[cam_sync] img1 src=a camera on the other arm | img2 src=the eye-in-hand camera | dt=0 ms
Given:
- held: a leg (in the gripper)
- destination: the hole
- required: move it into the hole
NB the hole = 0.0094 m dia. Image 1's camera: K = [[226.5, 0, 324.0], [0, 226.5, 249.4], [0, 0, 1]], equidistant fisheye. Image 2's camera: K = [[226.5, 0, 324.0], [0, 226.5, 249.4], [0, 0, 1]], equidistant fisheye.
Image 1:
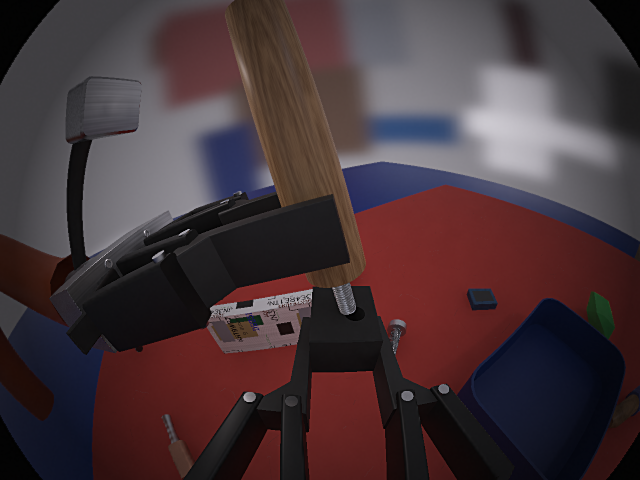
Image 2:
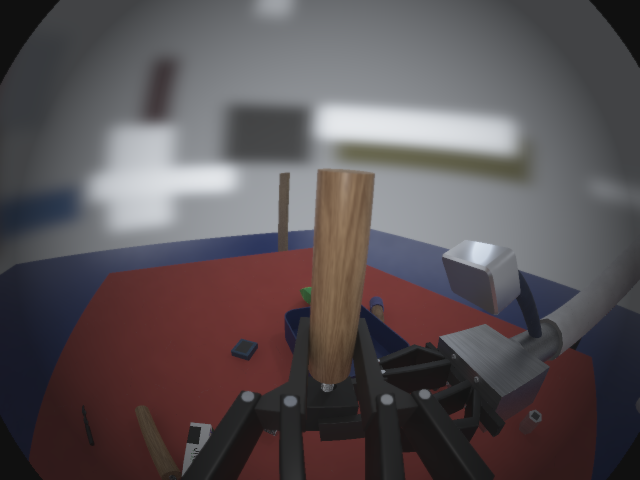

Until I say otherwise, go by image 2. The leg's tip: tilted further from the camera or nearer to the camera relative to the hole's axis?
further
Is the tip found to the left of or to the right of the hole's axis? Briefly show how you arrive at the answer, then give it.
Tip at [327, 387], hole at [329, 385]
Gap along the axis ≈ 1.1 mm
Pushed straight in, it lands at [327, 388]
Its miss has a component of 2.1 px to the left
Scale that way ≈ 1.52 px/mm
Offset = 2.1 / 1.52 = 1.4 mm
=> left
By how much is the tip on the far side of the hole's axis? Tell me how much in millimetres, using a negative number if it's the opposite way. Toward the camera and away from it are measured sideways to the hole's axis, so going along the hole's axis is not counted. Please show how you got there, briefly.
Image 2: tip at [327, 387], hole at [329, 385]
Image 1: tip at [348, 309], hole at [354, 313]
Let g be the gap along the axis, d the offset away from image 2's camera, and s the offset to the right in image 2
s ≈ -1.4 mm
In image 2 it looks -1.4 mm out along the axis: 0.74 g + 0.67 d = -1.4
In image 1 it looks -3.3 mm across the axis (right is positive): 1.0 d + 0.05 s = -3.3
Solving: g = 1.0 mm, d = -3.2 mm
=> -3.2
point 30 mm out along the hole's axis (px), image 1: [361, 257]
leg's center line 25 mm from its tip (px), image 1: [334, 264]
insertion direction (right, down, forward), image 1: [0.00, 0.87, 0.50]
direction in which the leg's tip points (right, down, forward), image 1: [0.27, 0.85, 0.46]
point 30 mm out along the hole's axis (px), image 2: [332, 350]
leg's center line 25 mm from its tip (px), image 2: [329, 365]
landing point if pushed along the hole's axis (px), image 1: [347, 310]
